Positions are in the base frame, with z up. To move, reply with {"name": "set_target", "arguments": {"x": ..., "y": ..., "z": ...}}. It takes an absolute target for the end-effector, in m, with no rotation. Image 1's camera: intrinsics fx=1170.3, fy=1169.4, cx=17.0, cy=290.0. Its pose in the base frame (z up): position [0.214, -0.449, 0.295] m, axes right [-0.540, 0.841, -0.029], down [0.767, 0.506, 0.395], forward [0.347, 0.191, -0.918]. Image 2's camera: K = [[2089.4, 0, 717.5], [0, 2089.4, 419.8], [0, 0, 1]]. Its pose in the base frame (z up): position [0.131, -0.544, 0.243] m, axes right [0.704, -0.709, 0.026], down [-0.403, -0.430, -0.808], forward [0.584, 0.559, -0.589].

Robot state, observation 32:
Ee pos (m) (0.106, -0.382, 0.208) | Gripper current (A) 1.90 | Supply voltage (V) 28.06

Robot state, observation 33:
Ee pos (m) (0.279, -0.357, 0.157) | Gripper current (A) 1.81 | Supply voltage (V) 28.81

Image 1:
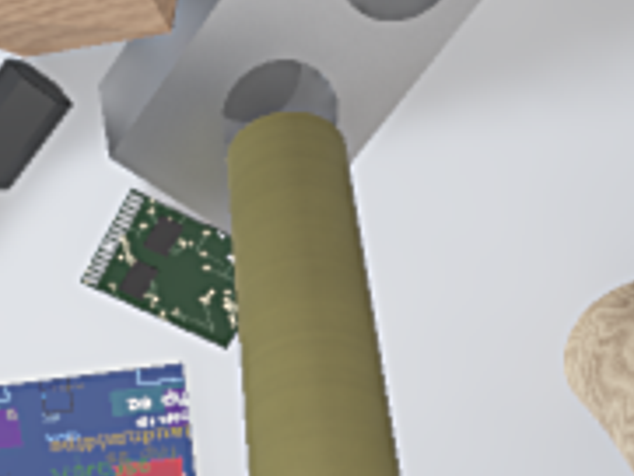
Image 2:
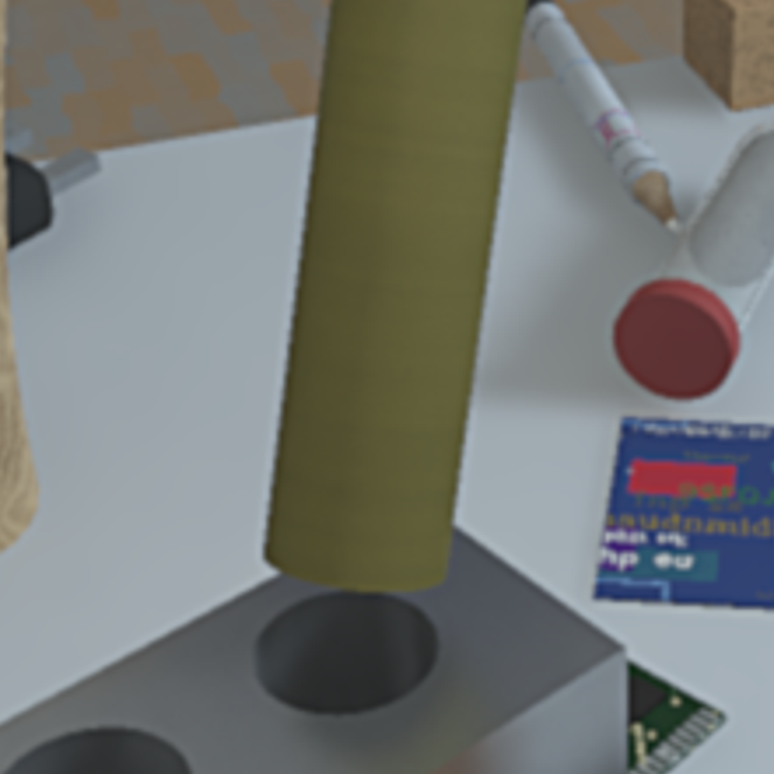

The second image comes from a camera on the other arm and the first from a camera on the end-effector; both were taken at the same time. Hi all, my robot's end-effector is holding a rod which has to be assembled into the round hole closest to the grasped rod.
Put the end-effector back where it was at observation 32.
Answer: {"name": "set_target", "arguments": {"x": 0.106, "y": -0.382, "z": 0.208}}

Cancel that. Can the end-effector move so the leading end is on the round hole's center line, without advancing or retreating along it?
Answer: {"name": "set_target", "arguments": {"x": 0.275, "y": -0.360, "z": 0.157}}
